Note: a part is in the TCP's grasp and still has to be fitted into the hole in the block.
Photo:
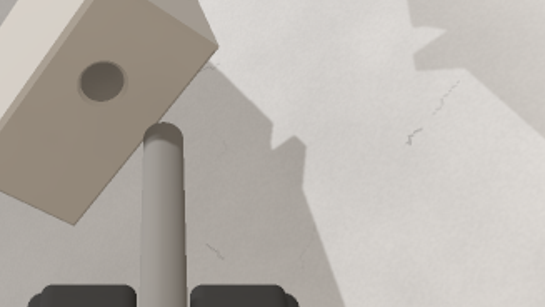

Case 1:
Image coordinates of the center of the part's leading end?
x=163, y=139

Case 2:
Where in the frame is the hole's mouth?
x=102, y=84

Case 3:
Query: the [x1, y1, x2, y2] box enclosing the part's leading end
[143, 122, 183, 155]

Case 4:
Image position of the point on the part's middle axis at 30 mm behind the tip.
x=163, y=280

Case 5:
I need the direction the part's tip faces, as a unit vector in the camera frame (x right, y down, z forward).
[0.00, -0.70, 0.72]

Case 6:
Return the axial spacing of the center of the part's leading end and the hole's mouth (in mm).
7 mm

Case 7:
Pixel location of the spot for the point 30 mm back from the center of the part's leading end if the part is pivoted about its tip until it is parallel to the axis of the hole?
x=210, y=278

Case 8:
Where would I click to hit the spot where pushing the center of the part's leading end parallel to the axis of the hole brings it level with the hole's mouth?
x=154, y=112

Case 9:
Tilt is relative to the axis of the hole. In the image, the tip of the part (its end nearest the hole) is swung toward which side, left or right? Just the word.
right

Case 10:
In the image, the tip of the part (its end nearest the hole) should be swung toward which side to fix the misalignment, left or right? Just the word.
left

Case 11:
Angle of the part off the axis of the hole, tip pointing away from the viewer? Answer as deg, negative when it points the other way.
3

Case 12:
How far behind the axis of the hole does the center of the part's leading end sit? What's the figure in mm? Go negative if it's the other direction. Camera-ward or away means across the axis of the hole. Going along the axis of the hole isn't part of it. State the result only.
7

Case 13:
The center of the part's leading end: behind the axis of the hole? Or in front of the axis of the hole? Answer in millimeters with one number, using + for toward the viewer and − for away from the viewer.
-7

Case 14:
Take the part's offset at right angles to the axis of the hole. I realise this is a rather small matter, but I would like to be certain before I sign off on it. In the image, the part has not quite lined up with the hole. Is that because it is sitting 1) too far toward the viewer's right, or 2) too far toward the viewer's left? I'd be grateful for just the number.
1

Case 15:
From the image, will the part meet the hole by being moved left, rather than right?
Yes
